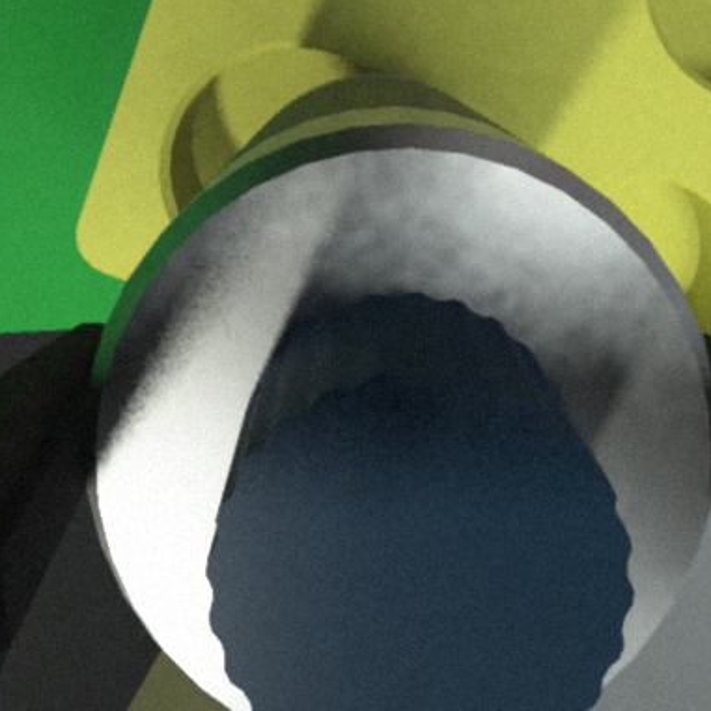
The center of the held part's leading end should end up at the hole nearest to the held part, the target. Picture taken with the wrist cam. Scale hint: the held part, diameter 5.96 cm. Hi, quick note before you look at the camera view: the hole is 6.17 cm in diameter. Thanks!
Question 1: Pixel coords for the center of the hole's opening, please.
[296, 176]
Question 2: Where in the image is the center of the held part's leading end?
[373, 212]
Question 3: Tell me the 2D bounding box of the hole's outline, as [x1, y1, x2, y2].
[167, 49, 424, 295]
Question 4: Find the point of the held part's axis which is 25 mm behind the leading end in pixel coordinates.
[379, 257]
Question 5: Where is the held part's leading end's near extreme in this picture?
[386, 83]
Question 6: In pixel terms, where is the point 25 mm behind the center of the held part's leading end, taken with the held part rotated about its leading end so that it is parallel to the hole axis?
[378, 277]
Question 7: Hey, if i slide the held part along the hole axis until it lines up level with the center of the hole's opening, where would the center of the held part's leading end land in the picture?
[371, 184]
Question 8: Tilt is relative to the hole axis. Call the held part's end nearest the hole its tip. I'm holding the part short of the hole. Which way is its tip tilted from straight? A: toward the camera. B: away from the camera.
B
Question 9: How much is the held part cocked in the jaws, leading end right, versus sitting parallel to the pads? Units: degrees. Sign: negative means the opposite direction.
-0.3
